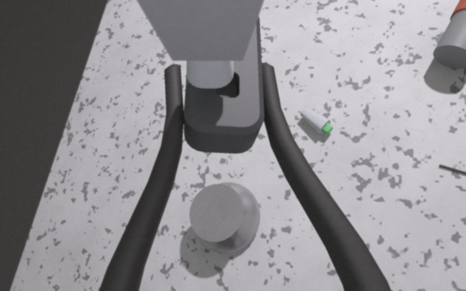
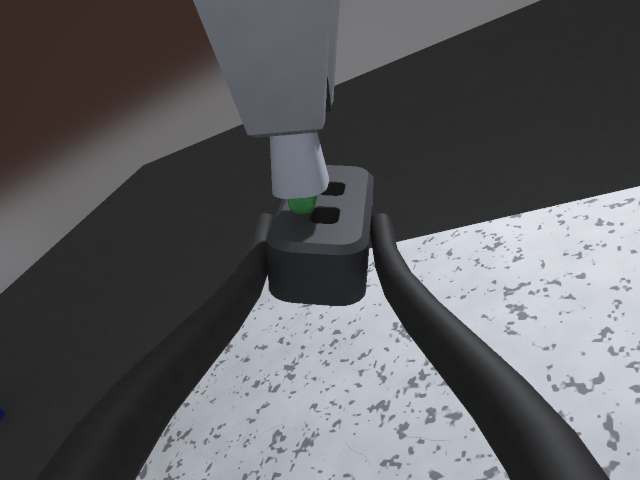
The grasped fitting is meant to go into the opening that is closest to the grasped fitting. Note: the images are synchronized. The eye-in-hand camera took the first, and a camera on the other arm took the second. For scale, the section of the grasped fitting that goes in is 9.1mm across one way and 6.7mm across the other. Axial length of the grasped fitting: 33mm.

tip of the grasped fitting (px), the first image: (211, 78)
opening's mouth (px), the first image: (227, 84)
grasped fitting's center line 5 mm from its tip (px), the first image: (210, 68)
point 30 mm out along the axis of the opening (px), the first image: (242, 10)
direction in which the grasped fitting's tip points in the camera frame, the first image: [0.00, 0.41, 0.91]
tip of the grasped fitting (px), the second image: (304, 207)
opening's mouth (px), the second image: (324, 214)
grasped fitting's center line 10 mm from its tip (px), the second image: (298, 170)
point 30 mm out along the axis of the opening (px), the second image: (326, 95)
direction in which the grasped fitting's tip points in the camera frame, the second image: [0.13, 0.87, 0.47]
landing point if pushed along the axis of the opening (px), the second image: (304, 212)
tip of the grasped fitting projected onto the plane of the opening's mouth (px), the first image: (210, 81)
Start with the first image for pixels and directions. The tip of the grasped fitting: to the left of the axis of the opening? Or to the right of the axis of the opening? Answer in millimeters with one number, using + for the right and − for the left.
-5
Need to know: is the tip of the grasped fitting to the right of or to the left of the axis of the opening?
left
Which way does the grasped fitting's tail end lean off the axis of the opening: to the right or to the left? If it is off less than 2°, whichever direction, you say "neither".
left
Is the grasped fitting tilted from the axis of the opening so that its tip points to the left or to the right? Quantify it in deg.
7° right
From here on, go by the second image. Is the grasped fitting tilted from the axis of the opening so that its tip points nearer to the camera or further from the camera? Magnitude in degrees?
0°
